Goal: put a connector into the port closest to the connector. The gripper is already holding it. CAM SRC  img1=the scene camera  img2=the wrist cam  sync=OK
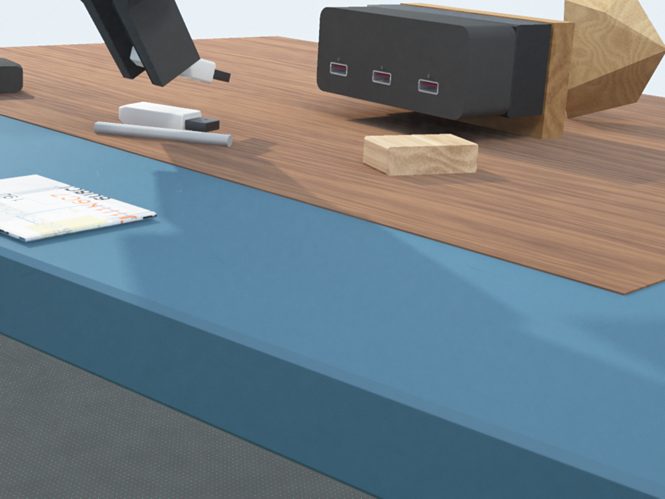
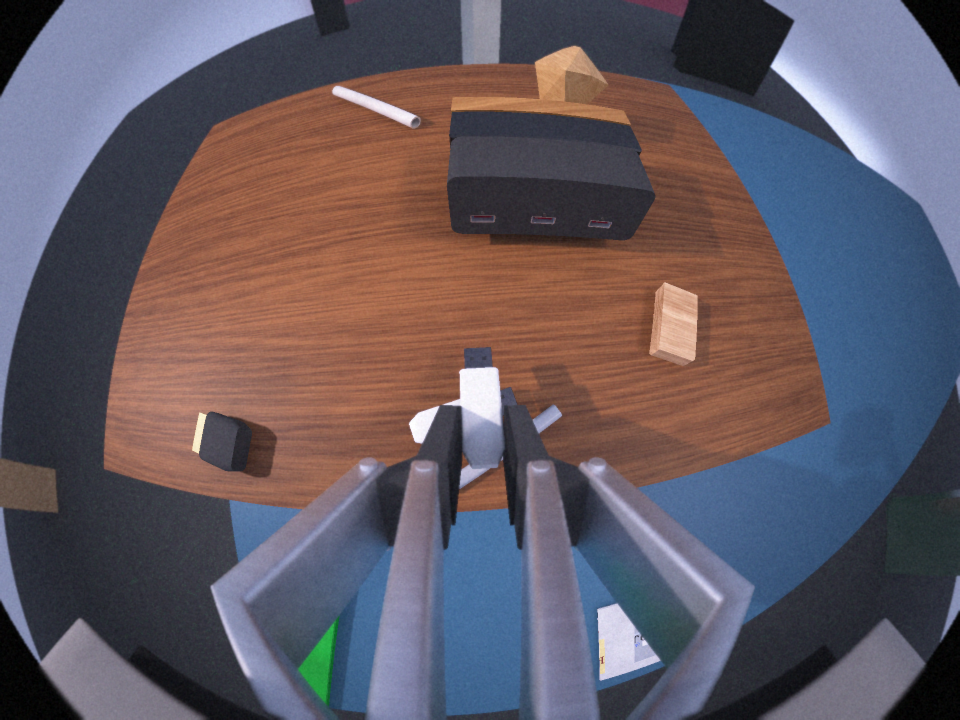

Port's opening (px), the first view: [338, 69]
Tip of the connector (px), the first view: [222, 76]
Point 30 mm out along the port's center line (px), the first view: [295, 71]
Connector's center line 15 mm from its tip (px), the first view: [199, 70]
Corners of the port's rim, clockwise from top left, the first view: [331, 63], [346, 66], [346, 75], [330, 72]
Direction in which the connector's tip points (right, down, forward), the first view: [0.67, 0.09, 0.73]
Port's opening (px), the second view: [482, 218]
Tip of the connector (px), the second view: [477, 350]
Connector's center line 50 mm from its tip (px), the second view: [484, 460]
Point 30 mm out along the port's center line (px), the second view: [482, 264]
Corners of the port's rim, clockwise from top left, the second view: [471, 216], [494, 216], [493, 221], [471, 221]
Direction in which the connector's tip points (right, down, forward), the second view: [-0.06, -0.83, 0.55]
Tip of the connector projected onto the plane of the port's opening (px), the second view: [478, 219]
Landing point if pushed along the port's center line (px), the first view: [335, 70]
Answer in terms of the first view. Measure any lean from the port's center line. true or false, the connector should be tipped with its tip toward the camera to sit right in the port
true
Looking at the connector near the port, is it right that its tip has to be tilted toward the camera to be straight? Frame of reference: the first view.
Yes
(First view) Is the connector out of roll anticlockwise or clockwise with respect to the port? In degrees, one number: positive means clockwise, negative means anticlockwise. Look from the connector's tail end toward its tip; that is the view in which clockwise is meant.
0
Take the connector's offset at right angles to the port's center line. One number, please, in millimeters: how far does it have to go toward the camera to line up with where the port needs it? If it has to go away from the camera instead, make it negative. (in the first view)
+2.5 mm
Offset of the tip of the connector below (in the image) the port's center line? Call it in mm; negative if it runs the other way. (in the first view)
0.6
